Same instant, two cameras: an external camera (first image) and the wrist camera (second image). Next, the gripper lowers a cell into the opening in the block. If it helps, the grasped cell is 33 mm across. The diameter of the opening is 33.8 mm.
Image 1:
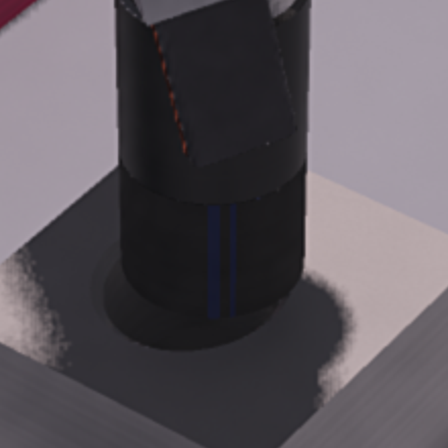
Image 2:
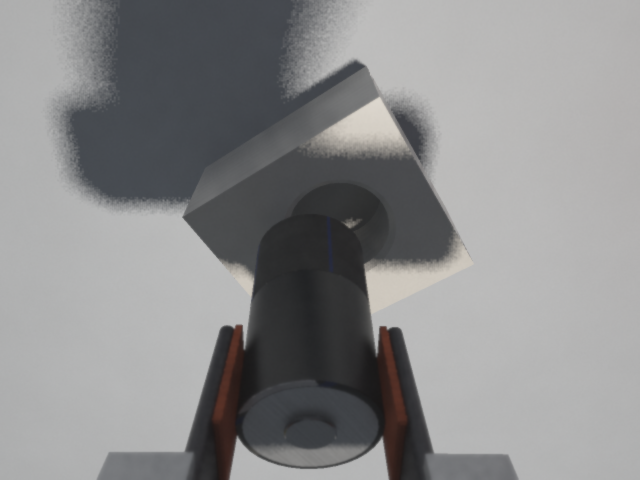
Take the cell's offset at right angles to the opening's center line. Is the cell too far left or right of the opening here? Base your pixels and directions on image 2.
left
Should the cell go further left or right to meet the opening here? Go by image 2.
right
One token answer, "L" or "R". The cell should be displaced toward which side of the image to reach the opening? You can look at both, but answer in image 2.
R
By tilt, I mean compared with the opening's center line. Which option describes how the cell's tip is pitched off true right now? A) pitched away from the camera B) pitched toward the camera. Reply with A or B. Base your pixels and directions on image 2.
B
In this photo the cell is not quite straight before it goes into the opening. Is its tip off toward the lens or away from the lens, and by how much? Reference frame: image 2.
Toward the lens, 6.3°
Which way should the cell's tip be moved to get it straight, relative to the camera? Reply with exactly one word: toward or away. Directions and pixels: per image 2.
away
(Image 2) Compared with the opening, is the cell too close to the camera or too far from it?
Too far
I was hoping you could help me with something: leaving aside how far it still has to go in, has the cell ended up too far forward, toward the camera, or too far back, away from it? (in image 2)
back
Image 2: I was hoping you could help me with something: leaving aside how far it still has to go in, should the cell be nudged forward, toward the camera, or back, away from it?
forward
